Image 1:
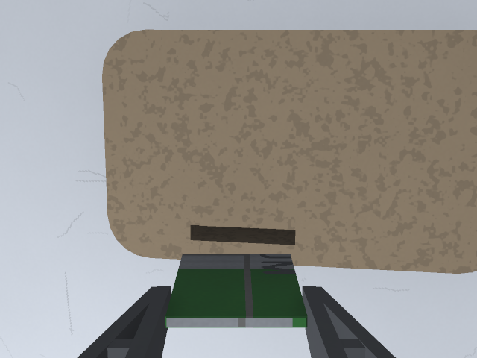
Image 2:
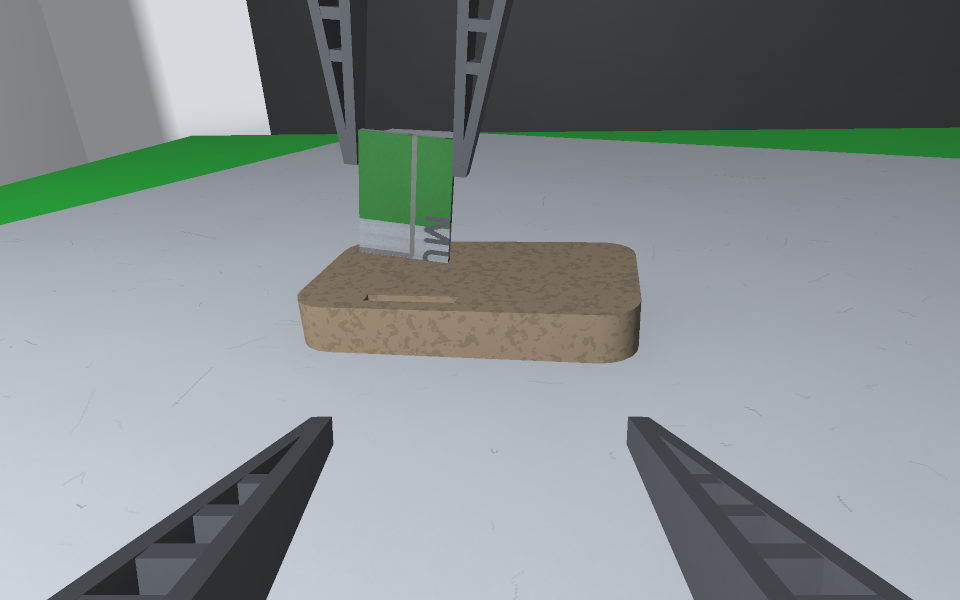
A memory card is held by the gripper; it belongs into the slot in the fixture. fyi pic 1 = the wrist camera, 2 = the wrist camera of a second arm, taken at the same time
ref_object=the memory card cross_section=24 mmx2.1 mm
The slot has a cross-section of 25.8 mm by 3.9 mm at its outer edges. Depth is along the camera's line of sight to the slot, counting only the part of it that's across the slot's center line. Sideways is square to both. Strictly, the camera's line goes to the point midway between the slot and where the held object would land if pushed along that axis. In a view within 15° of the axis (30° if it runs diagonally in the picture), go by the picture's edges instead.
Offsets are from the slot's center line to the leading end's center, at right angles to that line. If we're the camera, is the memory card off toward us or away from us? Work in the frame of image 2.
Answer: toward us
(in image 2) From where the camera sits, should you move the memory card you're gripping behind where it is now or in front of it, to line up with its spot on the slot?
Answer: Behind
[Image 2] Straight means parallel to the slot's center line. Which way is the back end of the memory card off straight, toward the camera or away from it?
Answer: Toward the camera, by 2.7°.
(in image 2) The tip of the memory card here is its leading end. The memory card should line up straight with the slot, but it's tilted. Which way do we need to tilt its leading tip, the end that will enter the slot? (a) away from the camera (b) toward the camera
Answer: b
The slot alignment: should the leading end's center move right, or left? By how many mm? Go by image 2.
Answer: 0 mm
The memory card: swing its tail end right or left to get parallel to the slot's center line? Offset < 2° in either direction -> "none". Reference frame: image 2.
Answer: Left
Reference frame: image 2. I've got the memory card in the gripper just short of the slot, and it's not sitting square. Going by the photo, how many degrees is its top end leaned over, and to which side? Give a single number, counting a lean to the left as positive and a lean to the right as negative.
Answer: -6.8°
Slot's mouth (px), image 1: (242, 235)
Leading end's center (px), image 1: (236, 257)
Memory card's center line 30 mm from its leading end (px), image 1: (236, 317)
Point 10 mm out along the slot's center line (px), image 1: (237, 247)
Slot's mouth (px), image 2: (409, 298)
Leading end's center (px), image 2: (404, 256)
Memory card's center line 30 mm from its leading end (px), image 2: (406, 142)
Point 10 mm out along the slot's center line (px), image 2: (406, 264)
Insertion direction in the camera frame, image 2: [0.05, 0.91, 0.41]
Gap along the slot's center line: 13 mm
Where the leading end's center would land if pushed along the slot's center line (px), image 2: (409, 300)
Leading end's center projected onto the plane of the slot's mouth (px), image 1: (243, 240)
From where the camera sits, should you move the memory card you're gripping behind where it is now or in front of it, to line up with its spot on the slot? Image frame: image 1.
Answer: In front
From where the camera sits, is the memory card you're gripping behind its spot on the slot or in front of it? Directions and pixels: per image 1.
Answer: Behind
